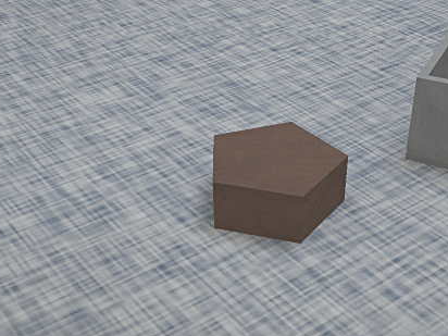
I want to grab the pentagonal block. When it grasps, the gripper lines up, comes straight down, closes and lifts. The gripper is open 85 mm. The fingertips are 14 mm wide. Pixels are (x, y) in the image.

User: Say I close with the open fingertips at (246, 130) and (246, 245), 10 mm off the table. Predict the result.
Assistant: It's held firmly, and lifts cleanly.
